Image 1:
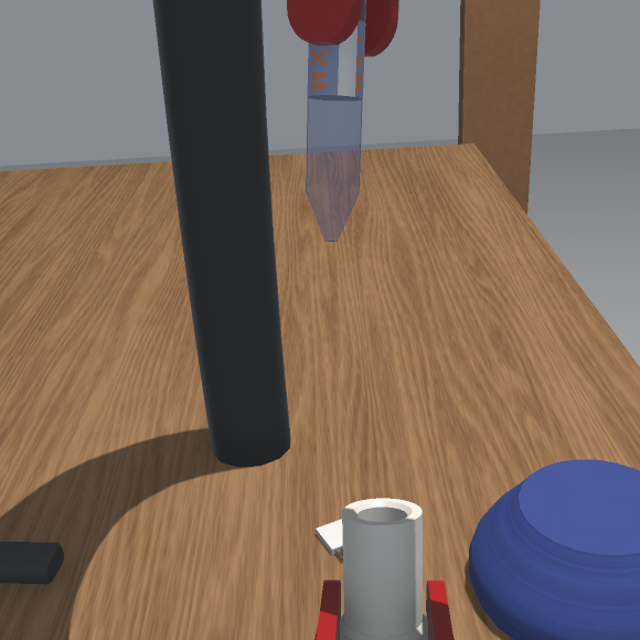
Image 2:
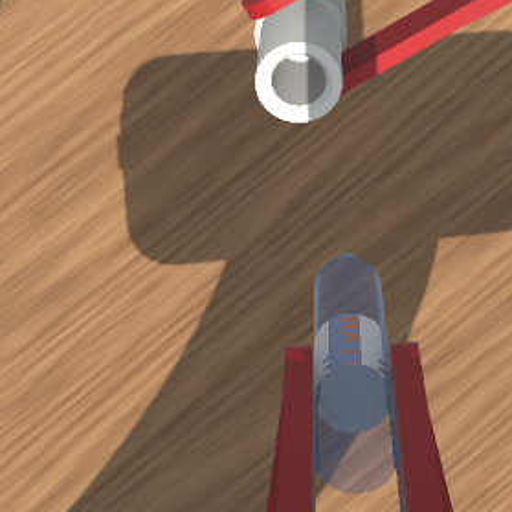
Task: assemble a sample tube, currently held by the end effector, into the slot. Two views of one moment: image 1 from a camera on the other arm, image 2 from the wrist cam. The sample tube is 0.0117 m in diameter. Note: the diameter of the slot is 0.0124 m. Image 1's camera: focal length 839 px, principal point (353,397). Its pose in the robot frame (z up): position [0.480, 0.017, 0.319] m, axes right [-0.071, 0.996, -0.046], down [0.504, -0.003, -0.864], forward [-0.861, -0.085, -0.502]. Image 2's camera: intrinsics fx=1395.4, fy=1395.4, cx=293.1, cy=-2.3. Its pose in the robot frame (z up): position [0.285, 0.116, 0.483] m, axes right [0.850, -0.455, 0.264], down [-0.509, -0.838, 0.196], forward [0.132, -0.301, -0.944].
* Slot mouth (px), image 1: (382,511)
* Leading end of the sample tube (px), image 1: (331,241)
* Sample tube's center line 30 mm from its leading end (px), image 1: (335,98)
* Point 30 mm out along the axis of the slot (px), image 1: (380,390)
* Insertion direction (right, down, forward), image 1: [0.02, 0.98, 0.20]
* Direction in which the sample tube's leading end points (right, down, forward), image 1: [-0.03, 0.97, 0.24]
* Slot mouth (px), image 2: (298,82)
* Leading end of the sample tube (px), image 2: (346,260)
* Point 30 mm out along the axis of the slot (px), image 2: (296,142)
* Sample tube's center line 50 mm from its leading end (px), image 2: (354,417)
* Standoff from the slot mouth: 64.8 mm
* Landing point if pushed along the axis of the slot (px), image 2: (341,109)
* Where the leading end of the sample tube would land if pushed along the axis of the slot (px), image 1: (338,518)

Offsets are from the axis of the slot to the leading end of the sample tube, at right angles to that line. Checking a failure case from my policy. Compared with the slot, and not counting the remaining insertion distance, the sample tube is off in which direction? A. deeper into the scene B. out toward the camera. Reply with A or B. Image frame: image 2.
A

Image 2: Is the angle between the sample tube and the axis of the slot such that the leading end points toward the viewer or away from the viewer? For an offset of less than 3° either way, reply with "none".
Away

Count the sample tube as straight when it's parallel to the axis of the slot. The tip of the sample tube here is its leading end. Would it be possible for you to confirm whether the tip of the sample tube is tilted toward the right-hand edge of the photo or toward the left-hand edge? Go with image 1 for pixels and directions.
It is tilted toward the left-hand edge.
